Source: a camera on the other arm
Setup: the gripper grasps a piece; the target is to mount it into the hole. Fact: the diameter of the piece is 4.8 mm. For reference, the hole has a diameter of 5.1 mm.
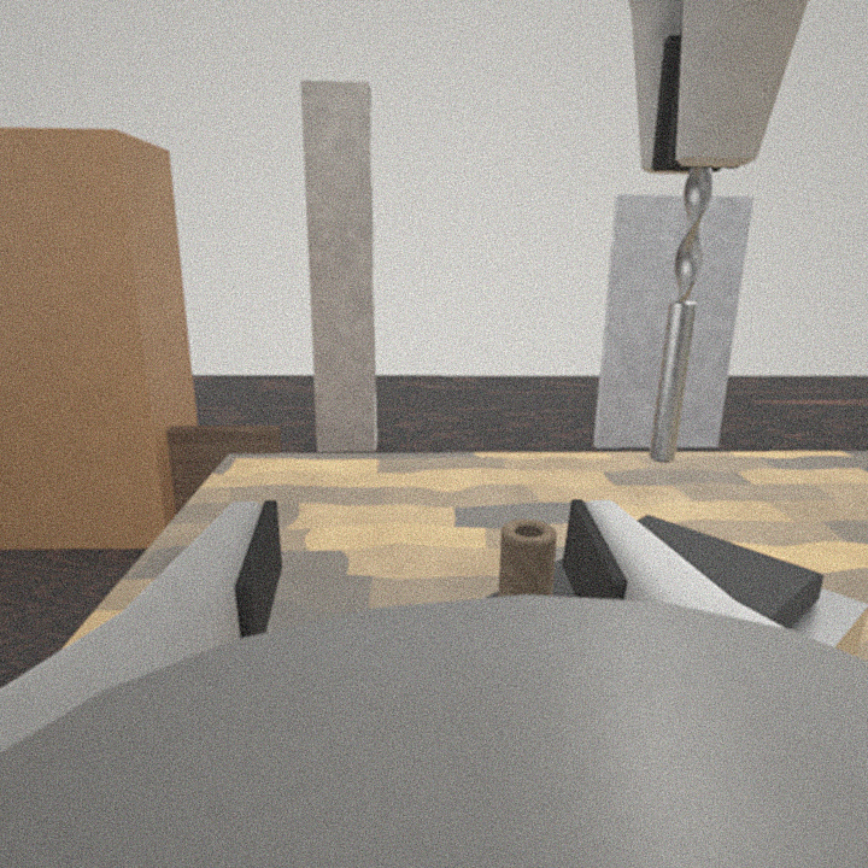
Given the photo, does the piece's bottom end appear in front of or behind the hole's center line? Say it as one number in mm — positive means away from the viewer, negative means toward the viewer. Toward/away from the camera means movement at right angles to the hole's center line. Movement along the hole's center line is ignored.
24
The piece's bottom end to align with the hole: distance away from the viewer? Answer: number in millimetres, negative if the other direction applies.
-24
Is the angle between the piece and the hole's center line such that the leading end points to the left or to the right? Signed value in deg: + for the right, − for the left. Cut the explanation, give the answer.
-1
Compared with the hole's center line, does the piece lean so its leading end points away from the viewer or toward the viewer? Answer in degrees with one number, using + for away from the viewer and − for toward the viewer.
-2
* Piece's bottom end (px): (661, 459)
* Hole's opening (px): (529, 529)
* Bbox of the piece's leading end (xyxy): [651, 456, 671, 462]
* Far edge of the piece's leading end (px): (660, 457)
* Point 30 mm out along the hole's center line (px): (538, 359)
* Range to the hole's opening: 11.3 cm
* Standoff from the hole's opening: 7 mm
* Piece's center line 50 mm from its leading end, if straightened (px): (693, 189)
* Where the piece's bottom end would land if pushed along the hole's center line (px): (657, 494)
